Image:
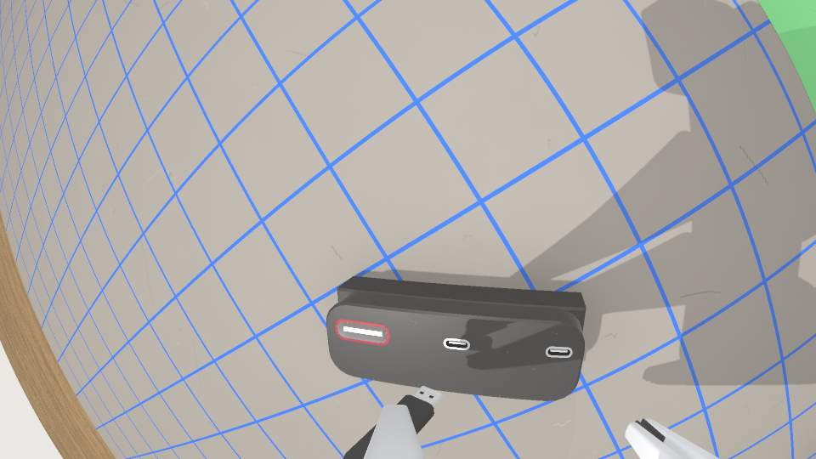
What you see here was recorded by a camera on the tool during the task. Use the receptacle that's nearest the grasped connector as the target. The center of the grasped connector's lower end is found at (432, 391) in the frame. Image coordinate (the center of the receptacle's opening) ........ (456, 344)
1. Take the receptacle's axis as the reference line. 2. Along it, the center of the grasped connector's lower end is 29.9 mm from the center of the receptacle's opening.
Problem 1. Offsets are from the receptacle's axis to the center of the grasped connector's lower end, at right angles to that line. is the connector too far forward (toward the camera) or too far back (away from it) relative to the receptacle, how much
too far back, 3.1 mm
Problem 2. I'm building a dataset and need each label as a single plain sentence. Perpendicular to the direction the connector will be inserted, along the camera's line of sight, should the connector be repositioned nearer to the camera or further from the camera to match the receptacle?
It should be repositioned nearer to the camera.
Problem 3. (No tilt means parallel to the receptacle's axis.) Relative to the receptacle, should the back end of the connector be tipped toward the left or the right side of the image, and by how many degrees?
Toward the right side, 15 degrees
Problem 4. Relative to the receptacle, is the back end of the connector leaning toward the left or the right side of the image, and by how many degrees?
Toward the left side, 15 degrees
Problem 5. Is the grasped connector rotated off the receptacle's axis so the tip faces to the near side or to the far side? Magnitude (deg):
16° to the near side
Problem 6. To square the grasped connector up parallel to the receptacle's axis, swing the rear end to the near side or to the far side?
Near side
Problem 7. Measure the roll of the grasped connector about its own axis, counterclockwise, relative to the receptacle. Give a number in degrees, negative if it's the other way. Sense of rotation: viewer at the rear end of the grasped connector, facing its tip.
-1
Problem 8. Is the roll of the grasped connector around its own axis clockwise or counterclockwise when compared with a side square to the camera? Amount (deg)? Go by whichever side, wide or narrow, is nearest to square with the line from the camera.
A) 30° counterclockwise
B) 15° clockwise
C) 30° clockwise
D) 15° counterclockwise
A
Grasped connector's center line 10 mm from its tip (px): (414, 410)
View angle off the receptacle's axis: 29°
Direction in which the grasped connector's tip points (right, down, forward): [0.58, -0.34, 0.74]
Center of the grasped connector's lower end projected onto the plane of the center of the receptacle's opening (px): (450, 349)
